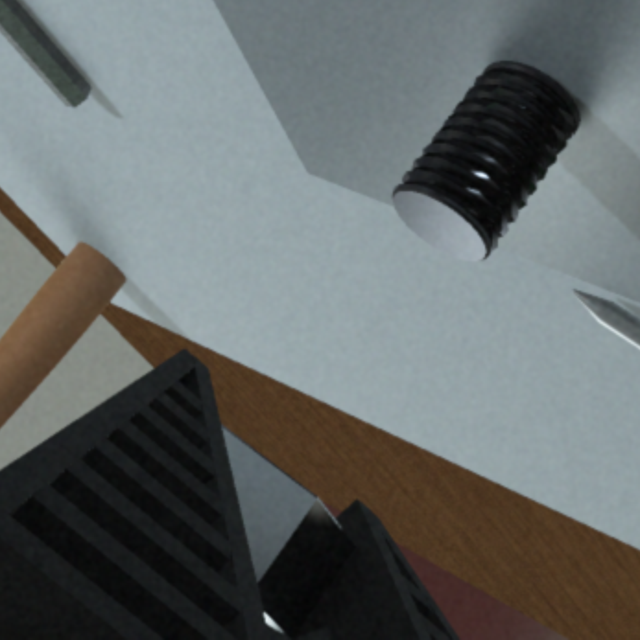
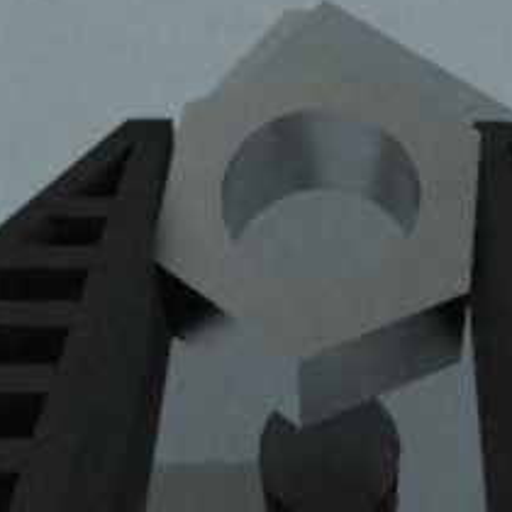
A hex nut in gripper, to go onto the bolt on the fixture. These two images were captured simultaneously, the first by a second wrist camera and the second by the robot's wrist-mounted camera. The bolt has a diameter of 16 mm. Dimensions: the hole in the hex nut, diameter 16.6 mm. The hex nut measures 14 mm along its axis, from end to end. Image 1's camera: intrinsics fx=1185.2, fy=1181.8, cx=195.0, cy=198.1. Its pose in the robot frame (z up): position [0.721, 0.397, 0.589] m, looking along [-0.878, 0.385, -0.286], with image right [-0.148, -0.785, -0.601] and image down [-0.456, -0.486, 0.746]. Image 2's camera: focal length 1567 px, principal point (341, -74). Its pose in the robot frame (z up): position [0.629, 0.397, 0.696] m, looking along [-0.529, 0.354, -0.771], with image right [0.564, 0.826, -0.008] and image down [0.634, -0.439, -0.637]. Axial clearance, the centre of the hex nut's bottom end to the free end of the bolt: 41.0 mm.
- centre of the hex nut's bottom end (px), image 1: (259, 472)
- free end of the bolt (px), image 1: (438, 226)
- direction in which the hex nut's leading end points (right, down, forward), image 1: [0.60, -0.74, 0.29]
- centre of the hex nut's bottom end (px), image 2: (322, 270)
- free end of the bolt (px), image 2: (329, 446)
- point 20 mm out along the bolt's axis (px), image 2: (326, 370)
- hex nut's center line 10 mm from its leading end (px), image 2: (321, 214)
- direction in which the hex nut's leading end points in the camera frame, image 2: [0.00, 0.64, 0.77]
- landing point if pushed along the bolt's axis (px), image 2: (329, 444)
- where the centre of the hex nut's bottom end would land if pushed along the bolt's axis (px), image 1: (437, 226)
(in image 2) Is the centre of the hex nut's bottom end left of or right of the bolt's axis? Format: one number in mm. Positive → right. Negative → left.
0
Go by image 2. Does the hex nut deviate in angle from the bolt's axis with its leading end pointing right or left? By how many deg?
left, 0.2 degrees
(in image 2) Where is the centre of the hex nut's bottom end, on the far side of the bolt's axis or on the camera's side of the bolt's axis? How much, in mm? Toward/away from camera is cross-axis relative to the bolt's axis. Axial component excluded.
0 mm
